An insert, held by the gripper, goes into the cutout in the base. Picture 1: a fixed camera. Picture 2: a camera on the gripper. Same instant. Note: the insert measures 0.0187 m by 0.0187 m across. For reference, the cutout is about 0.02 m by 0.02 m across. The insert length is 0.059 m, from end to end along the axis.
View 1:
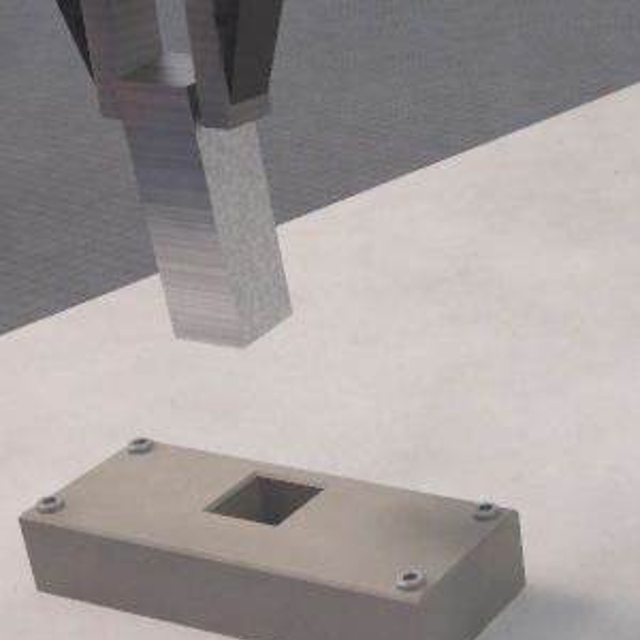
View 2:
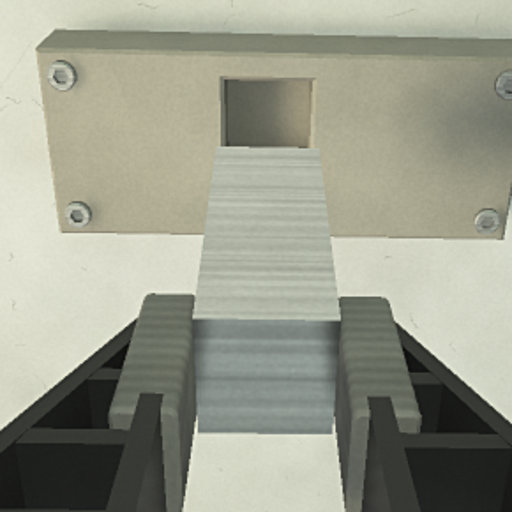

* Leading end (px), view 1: (234, 325)
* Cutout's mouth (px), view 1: (266, 497)
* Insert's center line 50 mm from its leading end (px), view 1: (187, 110)
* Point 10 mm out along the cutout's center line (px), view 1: (259, 460)
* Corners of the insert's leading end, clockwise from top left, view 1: (175, 338), (226, 303), (293, 313), (243, 349)
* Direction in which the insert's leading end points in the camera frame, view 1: [0.06, 0.84, 0.53]
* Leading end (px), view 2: (267, 195)
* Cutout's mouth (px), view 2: (267, 126)
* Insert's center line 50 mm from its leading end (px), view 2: (266, 342)
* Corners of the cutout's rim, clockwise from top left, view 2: (224, 80), (312, 82), (309, 168), (225, 167)
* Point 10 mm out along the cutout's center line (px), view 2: (267, 139)
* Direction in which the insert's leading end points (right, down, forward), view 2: [-0.01, -0.60, 0.80]
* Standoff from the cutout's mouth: 44.2 mm
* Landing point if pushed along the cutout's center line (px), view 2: (267, 126)
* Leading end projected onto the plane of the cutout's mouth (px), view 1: (265, 497)
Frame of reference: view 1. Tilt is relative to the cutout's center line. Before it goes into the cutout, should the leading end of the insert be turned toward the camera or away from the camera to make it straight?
toward
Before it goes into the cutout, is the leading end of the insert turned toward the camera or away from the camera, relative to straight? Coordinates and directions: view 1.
away
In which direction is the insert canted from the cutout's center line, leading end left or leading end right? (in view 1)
Right
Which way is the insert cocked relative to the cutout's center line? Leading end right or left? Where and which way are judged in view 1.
Right
